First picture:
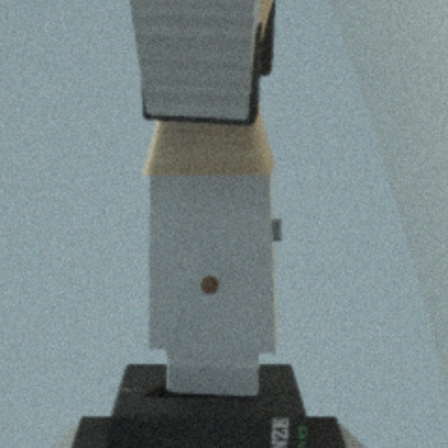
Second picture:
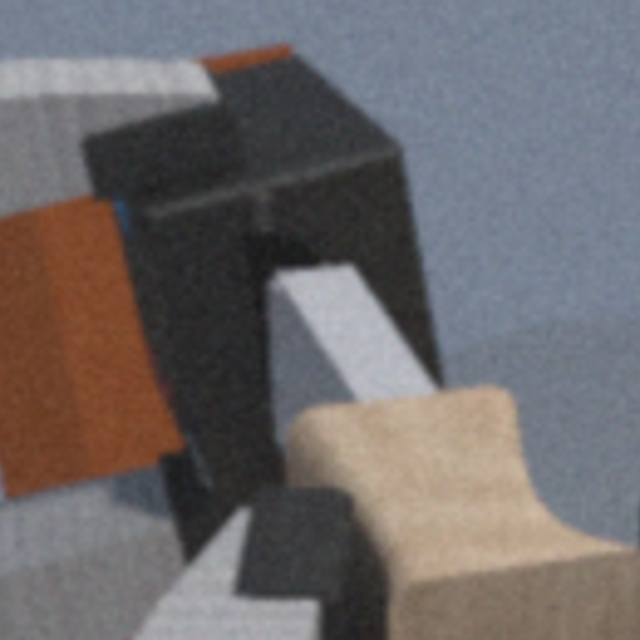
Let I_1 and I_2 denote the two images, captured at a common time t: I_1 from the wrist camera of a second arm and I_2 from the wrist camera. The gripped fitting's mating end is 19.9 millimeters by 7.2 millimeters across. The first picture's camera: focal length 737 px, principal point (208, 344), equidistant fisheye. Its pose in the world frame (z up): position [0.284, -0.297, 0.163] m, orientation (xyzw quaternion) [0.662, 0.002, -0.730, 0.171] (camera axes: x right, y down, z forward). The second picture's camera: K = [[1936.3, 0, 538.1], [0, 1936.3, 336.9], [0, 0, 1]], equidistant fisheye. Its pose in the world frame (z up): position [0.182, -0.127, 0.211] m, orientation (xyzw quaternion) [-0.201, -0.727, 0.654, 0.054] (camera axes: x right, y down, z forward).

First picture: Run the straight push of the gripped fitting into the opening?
No. Twist the gripped fitting 9 deg anticlockwise, as seen from its rear end. Move the gripped fitting 5.4 mm to the left. Then push it straight in.
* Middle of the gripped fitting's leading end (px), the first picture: (214, 388)
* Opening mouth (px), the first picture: (189, 389)
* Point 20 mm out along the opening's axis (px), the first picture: (189, 301)
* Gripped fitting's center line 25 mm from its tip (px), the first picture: (213, 277)
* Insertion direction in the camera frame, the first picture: [0.00, 0.95, 0.32]
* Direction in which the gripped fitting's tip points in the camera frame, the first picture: [0.01, 0.94, 0.33]
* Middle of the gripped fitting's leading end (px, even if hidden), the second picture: (300, 356)
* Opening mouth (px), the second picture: (291, 312)
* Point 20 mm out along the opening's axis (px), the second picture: (332, 371)
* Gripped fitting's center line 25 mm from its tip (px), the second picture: (350, 434)
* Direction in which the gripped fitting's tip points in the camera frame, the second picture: [-0.32, -0.31, 0.90]
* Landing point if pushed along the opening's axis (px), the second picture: (300, 355)
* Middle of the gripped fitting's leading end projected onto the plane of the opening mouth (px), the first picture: (214, 389)

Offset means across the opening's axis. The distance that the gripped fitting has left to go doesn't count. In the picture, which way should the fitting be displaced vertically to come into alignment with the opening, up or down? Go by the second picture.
Up

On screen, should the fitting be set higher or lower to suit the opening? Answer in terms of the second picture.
higher
